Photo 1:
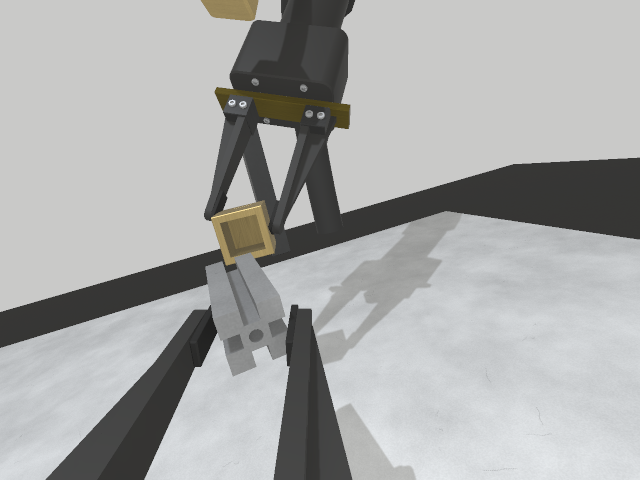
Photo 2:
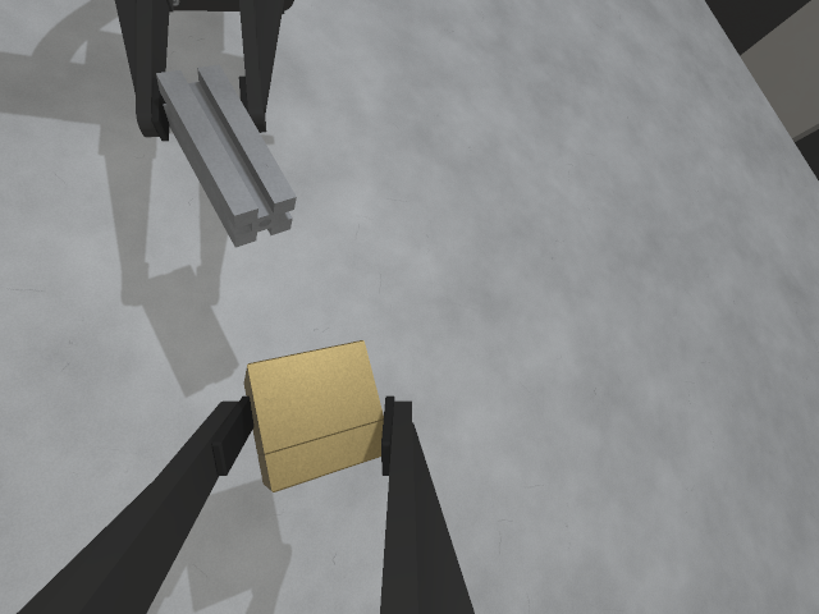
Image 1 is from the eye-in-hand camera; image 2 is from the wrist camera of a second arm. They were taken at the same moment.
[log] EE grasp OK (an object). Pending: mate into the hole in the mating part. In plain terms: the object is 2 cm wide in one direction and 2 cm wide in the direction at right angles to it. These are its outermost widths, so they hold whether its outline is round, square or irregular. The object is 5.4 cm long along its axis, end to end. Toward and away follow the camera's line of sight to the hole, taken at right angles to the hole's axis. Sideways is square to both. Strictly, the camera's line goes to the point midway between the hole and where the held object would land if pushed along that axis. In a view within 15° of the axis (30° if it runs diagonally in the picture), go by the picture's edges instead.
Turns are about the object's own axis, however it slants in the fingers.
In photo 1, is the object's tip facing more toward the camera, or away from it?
Away
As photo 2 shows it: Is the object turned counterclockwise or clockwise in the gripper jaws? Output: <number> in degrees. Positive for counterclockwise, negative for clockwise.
-12
